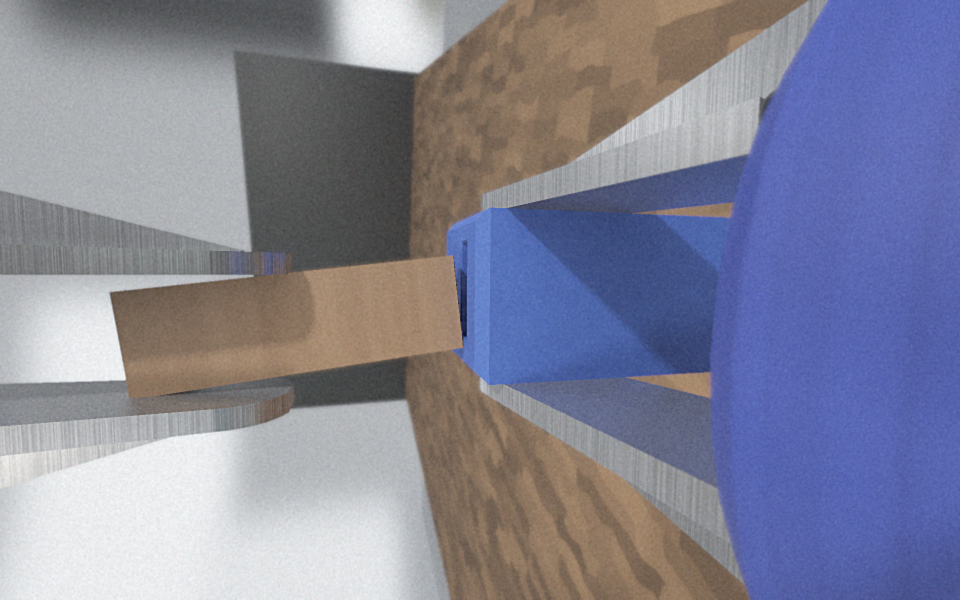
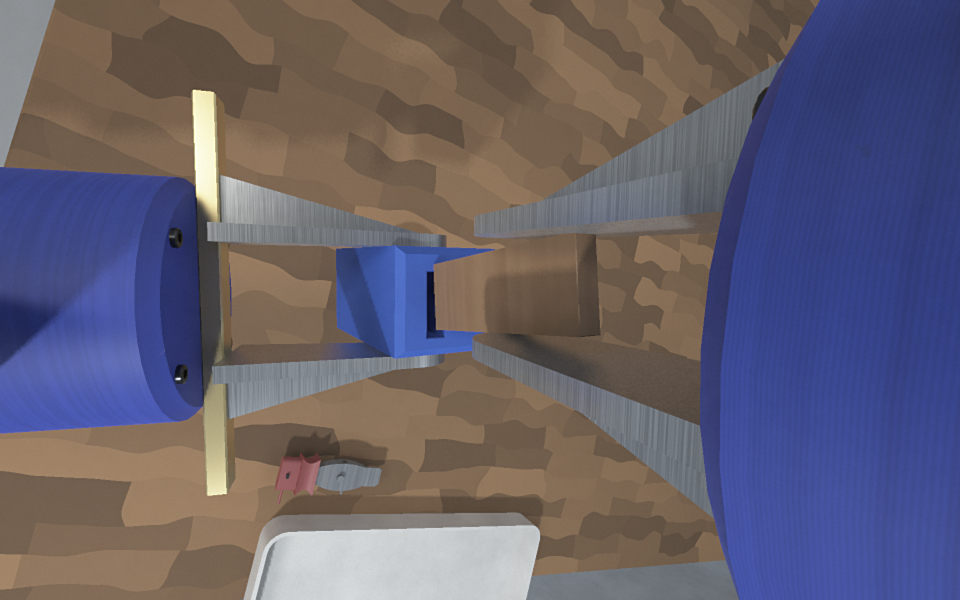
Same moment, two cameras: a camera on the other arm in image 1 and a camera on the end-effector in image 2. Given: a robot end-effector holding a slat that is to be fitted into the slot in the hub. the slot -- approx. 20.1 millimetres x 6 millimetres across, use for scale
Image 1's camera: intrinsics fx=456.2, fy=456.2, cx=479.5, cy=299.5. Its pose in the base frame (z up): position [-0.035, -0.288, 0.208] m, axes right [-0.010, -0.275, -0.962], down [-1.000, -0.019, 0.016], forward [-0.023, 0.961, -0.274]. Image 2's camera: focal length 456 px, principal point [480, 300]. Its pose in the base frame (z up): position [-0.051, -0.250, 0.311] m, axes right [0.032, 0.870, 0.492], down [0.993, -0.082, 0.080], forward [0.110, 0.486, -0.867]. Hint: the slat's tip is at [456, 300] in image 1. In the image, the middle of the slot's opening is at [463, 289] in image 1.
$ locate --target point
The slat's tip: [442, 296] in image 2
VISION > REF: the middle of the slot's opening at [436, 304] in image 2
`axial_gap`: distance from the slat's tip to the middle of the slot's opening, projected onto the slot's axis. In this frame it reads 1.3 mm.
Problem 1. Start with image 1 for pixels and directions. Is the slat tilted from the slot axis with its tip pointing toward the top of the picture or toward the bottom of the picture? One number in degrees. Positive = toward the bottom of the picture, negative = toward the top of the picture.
-7
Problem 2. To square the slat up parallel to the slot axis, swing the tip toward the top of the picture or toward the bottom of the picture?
down
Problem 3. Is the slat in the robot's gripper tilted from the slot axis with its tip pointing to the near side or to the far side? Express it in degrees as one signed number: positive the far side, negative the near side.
0
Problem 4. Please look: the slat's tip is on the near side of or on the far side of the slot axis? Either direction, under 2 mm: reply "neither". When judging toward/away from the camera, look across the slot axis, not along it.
neither
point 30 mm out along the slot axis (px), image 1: [313, 290]
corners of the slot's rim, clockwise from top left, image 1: [461, 242], [467, 241], [466, 338], [460, 334]
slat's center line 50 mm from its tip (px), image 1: [196, 334]
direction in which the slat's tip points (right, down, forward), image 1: [0.96, -0.13, 0.24]
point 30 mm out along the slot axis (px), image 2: [489, 316]
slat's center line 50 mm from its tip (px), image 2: [548, 287]
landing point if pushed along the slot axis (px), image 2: [440, 296]
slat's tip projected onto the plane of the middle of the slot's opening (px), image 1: [462, 300]
